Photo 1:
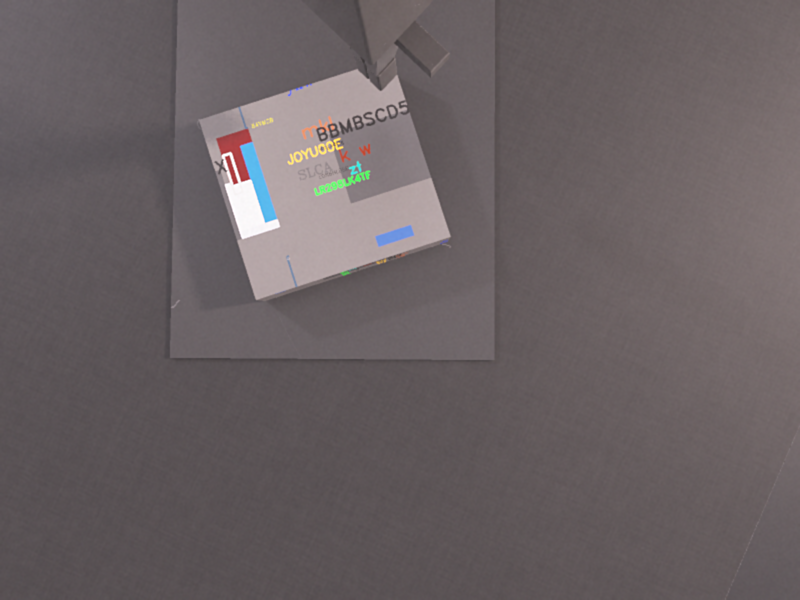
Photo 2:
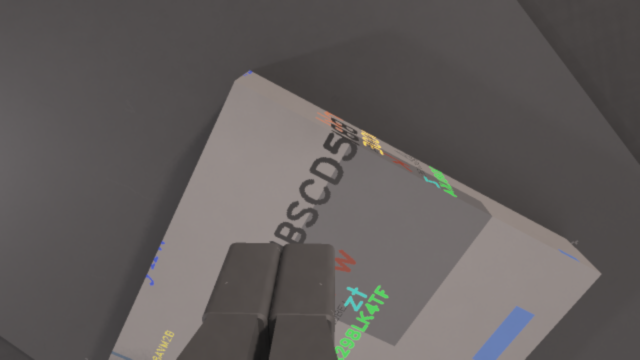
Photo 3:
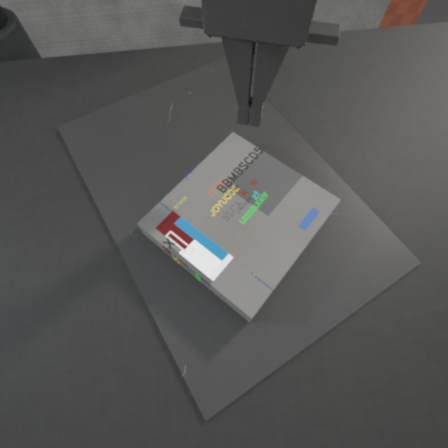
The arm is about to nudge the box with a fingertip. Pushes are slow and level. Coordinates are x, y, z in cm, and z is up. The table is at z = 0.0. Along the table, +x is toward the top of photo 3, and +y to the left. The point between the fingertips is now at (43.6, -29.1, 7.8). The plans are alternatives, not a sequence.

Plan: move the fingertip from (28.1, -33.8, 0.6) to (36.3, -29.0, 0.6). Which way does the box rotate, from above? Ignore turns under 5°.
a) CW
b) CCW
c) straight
c

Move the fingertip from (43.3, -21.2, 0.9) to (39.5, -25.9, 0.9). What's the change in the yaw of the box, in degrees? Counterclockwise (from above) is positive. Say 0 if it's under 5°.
0

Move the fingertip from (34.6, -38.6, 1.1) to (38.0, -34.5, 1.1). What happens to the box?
It slides, and turns counterclockwise by about 15° (seen from above).

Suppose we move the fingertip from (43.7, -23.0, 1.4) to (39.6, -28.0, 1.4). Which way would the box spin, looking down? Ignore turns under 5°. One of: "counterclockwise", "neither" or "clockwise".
clockwise

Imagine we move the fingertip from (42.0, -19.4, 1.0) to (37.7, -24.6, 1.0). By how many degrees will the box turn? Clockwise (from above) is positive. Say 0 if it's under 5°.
-11

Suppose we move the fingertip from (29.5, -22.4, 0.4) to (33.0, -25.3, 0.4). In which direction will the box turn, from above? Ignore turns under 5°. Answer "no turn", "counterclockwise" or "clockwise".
no turn
